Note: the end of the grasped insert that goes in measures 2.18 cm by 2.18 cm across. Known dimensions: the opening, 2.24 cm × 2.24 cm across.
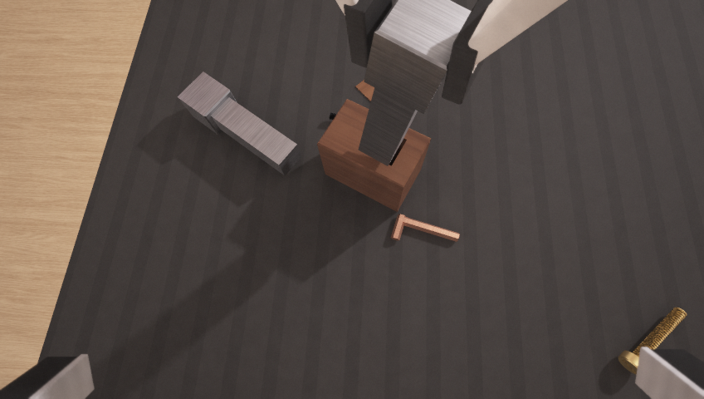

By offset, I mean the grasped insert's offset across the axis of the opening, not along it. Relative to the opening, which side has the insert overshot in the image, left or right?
Left
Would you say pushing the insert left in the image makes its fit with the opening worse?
Yes
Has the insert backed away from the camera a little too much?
No
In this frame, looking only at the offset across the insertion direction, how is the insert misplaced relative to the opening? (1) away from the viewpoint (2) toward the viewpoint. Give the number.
2
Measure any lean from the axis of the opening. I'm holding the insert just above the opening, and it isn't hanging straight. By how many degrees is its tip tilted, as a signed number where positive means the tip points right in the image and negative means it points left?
-8°
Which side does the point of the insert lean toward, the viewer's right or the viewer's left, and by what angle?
The viewer's left, 8°
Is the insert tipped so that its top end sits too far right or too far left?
right
